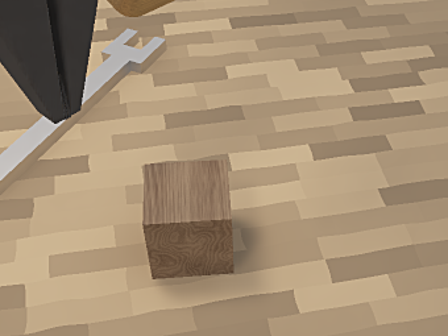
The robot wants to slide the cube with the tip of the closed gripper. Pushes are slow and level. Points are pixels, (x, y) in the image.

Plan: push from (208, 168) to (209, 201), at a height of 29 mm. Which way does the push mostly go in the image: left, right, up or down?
down

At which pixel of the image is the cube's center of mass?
(189, 219)

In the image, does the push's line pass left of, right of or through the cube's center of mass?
Right of it

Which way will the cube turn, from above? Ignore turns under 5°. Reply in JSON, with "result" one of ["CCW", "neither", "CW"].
{"result": "CW"}
